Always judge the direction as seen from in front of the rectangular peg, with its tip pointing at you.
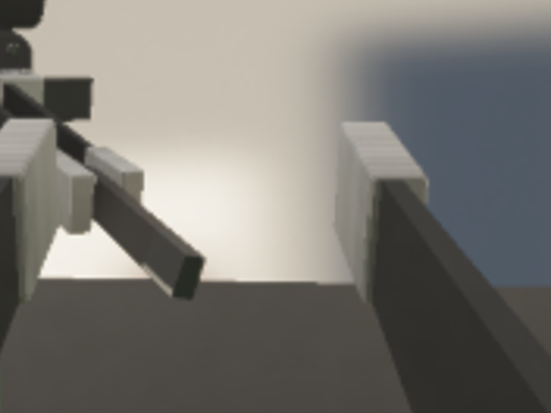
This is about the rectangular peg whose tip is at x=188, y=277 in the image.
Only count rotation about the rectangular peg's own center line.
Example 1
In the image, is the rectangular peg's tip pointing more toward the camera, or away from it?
toward
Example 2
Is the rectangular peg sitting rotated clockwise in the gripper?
yes
